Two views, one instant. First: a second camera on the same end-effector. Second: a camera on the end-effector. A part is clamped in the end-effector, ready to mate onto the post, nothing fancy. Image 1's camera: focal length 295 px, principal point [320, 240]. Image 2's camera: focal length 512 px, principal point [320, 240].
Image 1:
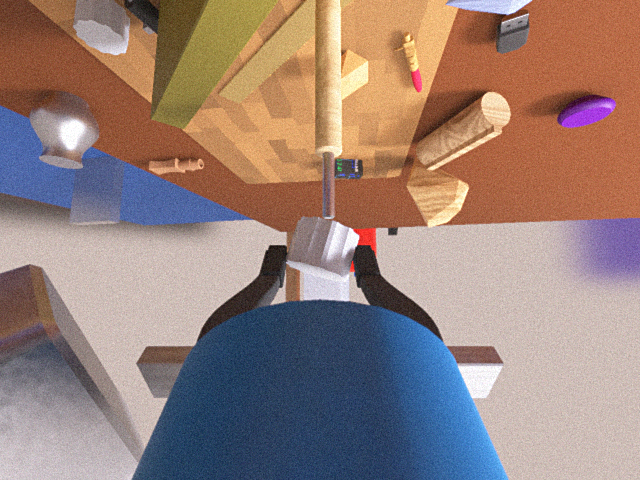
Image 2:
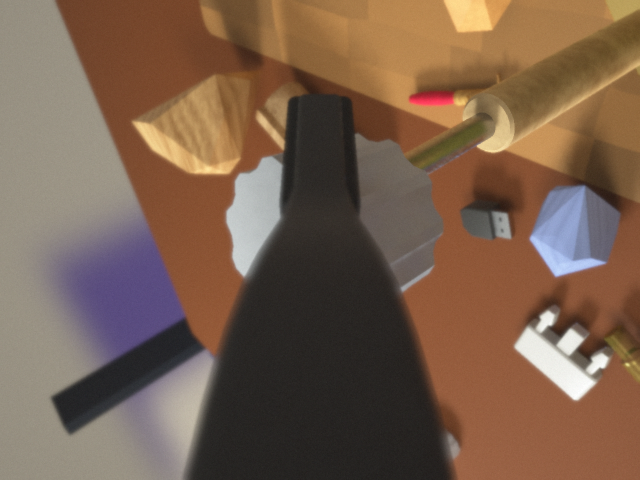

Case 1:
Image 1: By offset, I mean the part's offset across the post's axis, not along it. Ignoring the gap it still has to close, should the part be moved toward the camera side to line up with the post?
No
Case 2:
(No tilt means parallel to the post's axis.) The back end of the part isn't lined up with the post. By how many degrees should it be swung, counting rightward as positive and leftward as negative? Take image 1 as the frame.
+16°
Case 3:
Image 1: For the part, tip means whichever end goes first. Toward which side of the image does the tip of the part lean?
Right
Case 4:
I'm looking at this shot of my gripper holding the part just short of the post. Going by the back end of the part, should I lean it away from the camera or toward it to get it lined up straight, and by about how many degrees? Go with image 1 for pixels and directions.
Away from the camera, 8°
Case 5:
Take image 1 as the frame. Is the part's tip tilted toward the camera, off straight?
No.
